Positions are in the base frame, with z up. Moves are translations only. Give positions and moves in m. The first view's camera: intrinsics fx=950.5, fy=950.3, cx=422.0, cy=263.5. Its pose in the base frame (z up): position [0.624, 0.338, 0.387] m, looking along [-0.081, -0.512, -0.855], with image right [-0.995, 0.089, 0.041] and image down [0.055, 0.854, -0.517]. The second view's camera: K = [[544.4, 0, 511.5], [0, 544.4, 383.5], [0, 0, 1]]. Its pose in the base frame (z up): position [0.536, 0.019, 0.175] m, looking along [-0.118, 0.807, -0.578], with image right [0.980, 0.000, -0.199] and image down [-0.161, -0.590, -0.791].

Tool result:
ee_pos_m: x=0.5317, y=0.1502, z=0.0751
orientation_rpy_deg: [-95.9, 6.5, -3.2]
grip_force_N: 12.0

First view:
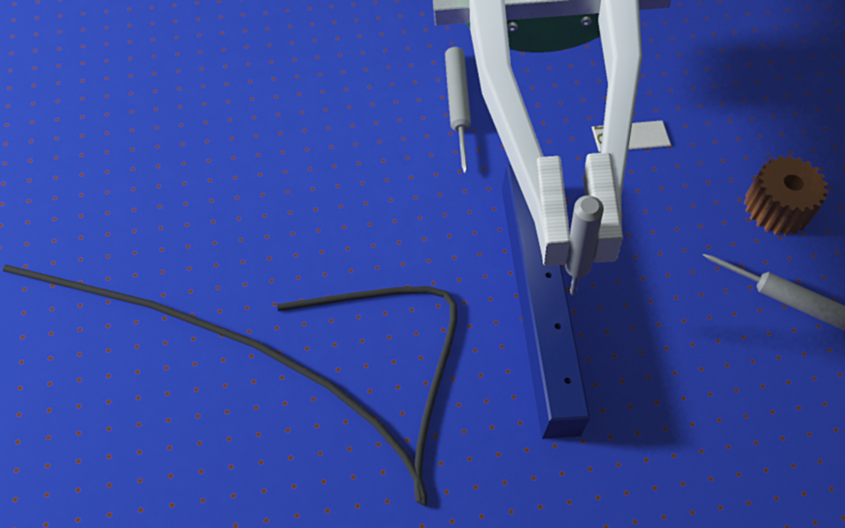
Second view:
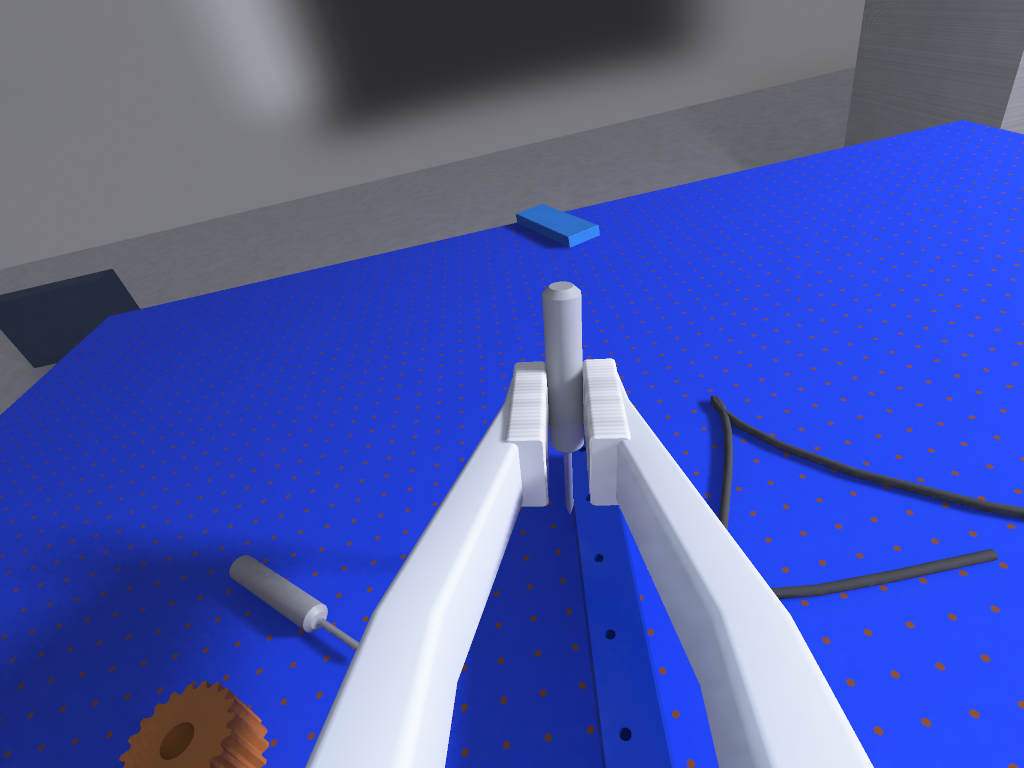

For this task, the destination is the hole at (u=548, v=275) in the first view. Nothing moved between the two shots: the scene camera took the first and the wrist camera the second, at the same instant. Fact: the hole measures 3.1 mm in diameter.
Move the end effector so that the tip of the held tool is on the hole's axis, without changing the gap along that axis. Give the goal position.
x=0.5391, y=0.1358, z=0.0751

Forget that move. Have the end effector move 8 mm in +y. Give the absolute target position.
x=0.5317, y=0.1582, z=0.0751
